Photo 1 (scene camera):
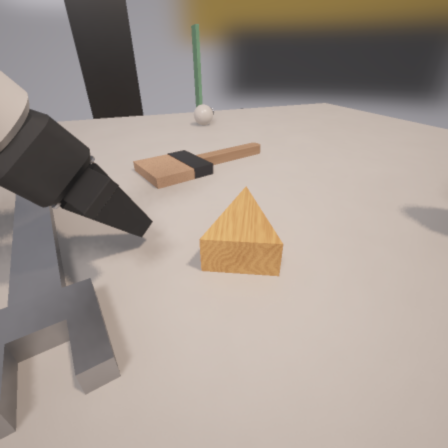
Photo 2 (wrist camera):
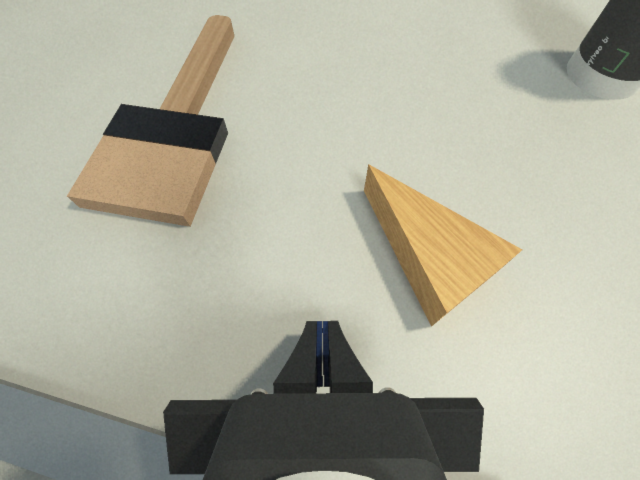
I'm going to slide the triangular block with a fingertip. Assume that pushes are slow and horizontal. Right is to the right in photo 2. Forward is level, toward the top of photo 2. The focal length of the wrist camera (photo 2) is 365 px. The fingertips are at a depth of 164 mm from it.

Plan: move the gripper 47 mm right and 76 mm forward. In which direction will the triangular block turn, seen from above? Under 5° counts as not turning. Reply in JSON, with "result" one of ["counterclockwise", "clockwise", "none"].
{"result": "clockwise"}
